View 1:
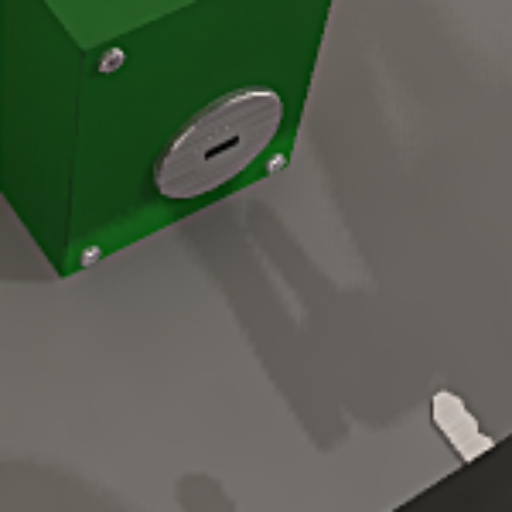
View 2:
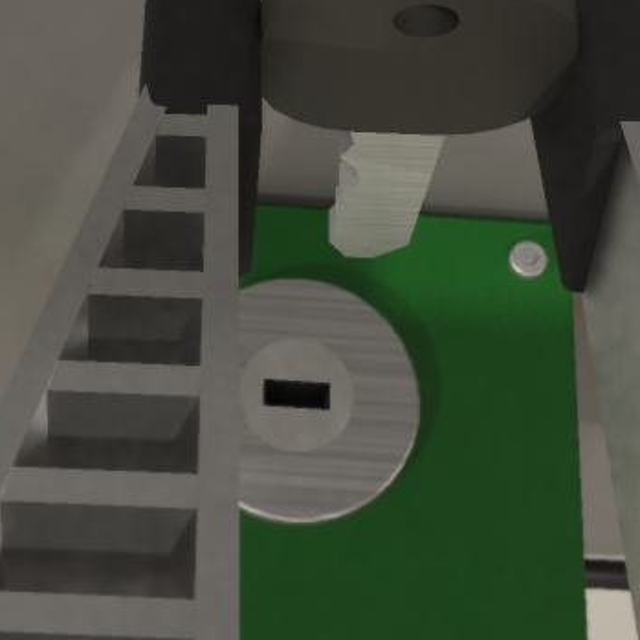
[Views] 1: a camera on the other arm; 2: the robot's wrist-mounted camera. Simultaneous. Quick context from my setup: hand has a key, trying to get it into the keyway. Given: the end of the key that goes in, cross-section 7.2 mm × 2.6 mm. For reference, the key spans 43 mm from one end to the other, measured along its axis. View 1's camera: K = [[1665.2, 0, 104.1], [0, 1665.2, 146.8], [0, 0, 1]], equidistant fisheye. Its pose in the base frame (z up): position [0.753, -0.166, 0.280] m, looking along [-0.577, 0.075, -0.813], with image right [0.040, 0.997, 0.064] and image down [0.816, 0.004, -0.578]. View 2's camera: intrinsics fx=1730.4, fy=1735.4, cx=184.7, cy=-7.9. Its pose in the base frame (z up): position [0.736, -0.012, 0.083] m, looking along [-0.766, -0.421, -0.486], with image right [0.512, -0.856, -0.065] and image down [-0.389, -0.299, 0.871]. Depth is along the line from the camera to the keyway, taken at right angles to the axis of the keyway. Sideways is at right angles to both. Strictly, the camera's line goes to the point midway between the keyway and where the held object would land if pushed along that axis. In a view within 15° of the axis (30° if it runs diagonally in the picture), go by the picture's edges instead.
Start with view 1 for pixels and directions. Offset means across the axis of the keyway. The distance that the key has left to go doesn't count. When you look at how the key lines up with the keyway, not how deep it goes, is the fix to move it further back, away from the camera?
Yes
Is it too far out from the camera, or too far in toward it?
Too far in toward the camera, 5.8 mm.
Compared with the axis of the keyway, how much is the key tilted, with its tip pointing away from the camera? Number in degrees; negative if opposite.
-1
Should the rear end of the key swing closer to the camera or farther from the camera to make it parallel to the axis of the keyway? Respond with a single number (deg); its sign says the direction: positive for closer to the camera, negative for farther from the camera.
+1
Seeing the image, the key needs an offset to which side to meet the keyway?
The left
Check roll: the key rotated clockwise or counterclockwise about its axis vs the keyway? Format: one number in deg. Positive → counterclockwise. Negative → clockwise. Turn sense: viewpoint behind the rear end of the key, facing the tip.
+2
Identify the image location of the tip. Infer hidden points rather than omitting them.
(436, 396)
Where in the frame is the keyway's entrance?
(221, 147)
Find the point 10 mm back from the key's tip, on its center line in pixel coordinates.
(471, 441)
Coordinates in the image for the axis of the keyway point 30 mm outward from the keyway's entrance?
(314, 264)
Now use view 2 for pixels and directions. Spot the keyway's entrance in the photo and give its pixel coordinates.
(296, 394)
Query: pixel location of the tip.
(358, 241)
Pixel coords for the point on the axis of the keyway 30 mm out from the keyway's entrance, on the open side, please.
(319, 308)
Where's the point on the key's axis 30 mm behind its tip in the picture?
(405, 67)
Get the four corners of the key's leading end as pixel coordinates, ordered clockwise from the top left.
(345, 226), (371, 227), (372, 257), (345, 256)
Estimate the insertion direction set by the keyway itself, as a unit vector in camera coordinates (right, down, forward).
[-0.02, 0.49, 0.87]
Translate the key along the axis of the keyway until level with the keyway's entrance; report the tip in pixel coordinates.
(297, 450)
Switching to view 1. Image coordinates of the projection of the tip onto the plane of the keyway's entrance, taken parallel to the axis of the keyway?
(224, 128)
